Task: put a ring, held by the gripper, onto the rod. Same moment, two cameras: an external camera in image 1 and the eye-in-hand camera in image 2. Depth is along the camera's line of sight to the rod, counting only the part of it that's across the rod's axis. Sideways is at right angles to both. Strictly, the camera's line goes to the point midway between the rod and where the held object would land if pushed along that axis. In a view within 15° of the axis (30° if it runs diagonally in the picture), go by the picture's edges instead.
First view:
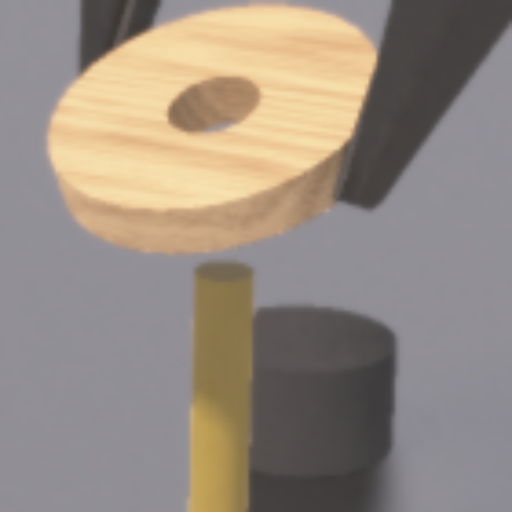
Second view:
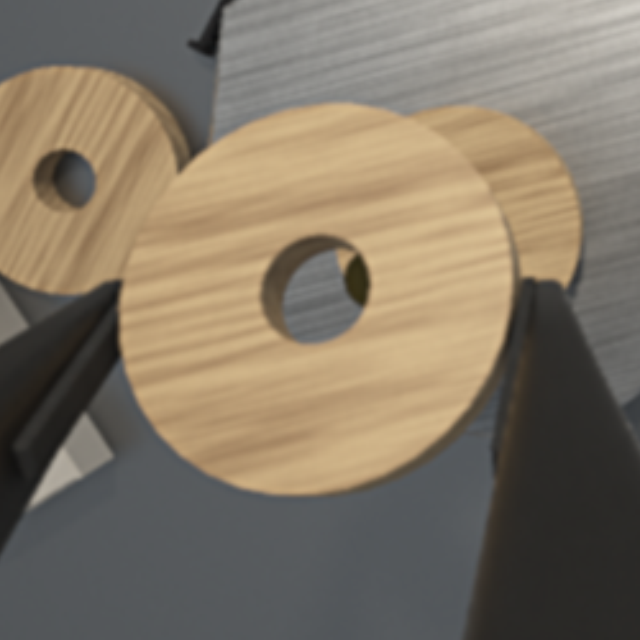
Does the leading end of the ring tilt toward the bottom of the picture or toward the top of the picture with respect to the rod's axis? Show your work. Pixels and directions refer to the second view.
Leading end at (335, 301)
10 mm back along its center line: (302, 280)
If it were straight, that would be at (303, 320)
The difference has a component of 35.3 px toward the top of the picture
At about 10.62 px/mm, that's 35.3 / 10.62 = 3.3 mm
Its tail end leans asin(3.3 / 10) = 19° that way, so its leading end points toward the bottom of the picture
Answer: Down
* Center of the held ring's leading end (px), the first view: (226, 150)
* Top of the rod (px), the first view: (224, 271)
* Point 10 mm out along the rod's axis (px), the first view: (226, 187)
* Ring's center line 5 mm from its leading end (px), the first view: (216, 113)
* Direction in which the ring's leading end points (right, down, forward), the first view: [0.21, 0.68, 0.70]
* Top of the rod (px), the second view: (373, 279)
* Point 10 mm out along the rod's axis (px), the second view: (348, 294)
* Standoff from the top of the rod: 14.4 mm
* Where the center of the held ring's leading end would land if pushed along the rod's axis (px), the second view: (373, 278)
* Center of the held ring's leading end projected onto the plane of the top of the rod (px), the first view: (223, 271)
